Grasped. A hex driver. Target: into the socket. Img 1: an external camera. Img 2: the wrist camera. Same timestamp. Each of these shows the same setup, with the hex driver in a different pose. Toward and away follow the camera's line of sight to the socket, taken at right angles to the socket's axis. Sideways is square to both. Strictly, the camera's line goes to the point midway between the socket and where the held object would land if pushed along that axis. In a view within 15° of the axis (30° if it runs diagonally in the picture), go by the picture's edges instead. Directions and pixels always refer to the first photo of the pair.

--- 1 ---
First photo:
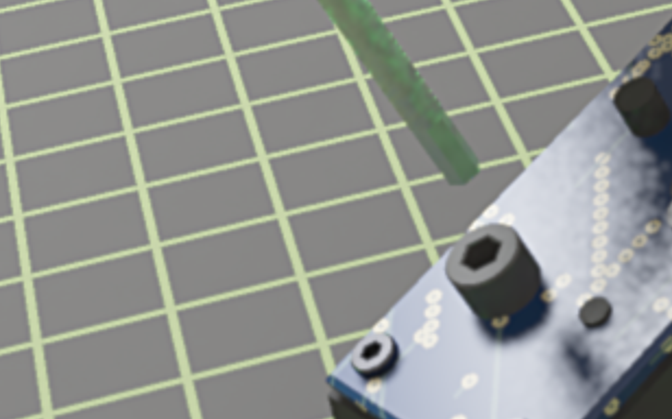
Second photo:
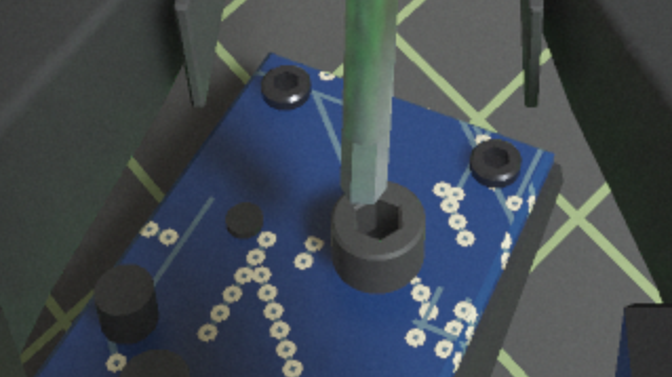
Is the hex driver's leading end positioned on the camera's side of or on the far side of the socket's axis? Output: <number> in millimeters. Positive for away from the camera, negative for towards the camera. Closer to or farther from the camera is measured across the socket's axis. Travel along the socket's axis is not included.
2

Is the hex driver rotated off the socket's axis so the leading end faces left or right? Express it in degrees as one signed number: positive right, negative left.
1

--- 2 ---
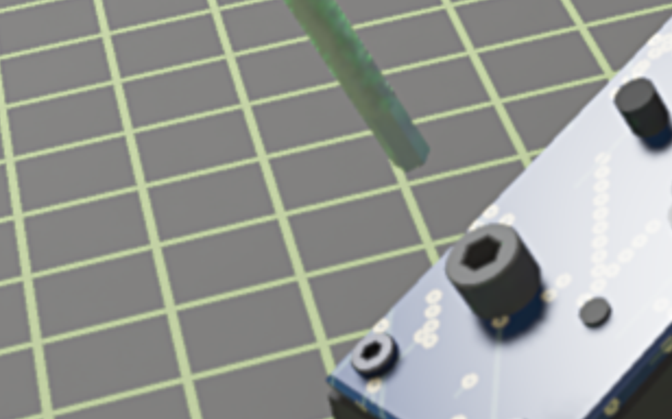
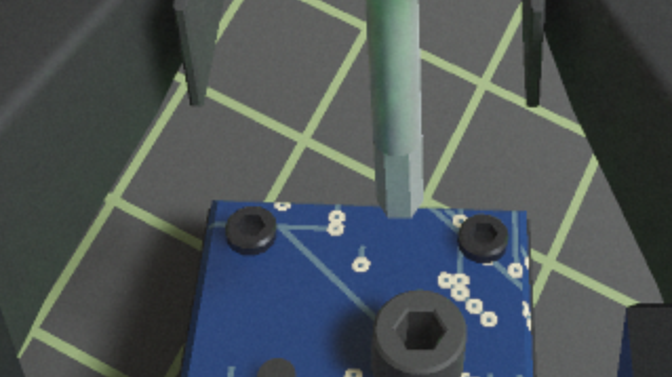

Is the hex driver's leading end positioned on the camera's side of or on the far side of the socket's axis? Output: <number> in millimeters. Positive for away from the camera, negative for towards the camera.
-3

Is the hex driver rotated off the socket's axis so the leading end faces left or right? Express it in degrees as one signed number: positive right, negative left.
-1

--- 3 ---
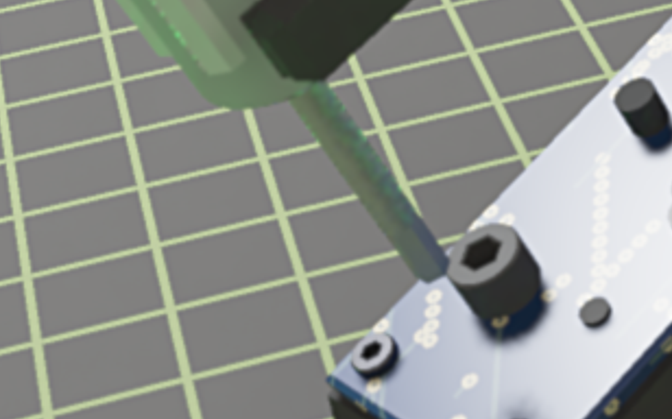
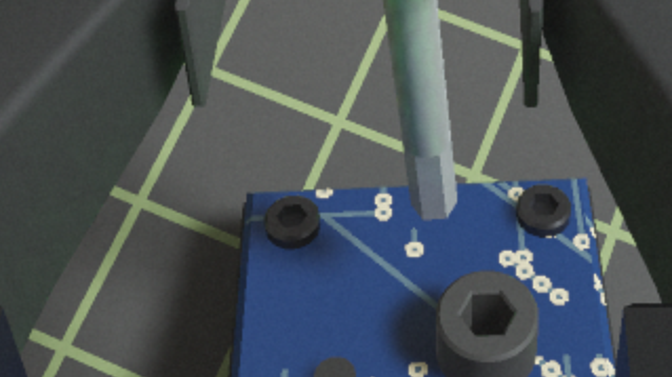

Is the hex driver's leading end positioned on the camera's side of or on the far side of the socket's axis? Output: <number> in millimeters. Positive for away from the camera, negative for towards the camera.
-7

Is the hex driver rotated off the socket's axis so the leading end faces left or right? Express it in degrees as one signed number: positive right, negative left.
-1

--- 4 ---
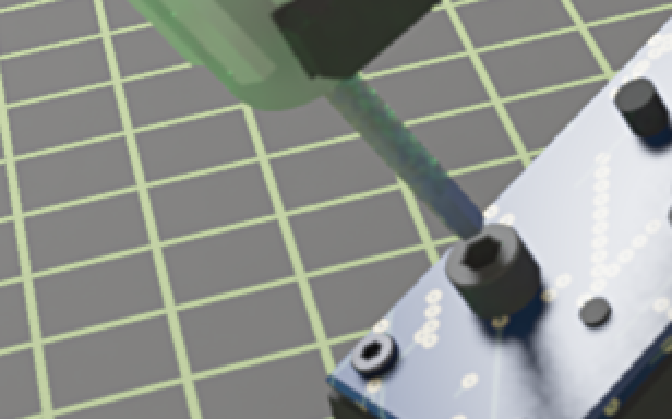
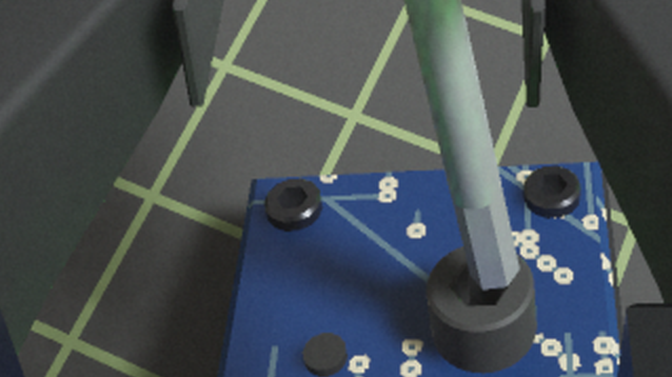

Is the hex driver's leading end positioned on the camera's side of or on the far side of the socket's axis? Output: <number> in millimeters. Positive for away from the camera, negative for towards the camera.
2

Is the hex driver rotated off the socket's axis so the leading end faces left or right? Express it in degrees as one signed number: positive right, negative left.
5

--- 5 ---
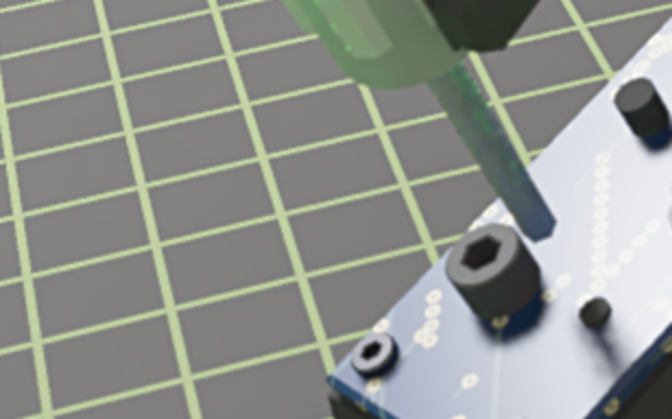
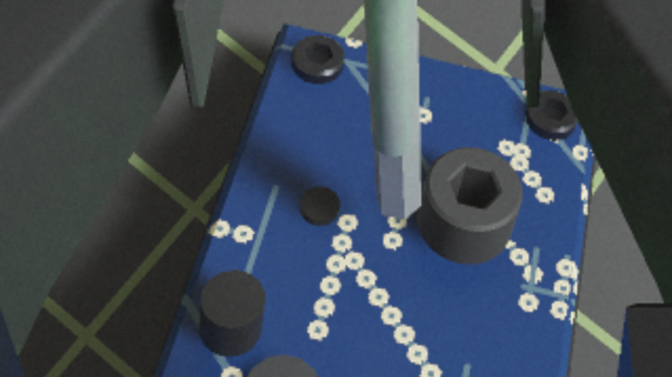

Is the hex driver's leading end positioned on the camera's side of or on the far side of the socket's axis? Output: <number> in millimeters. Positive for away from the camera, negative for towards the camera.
-5

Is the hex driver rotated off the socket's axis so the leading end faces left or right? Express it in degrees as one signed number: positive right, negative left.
-1

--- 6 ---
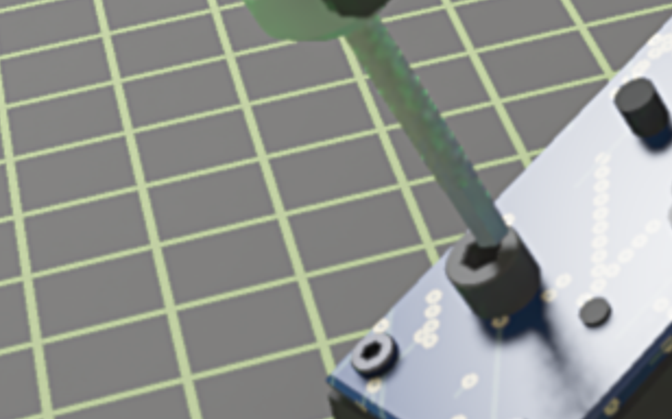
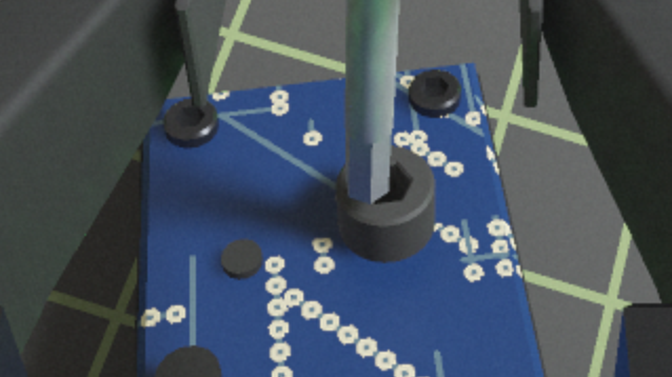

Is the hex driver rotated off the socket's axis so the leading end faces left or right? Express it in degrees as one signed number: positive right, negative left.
-2
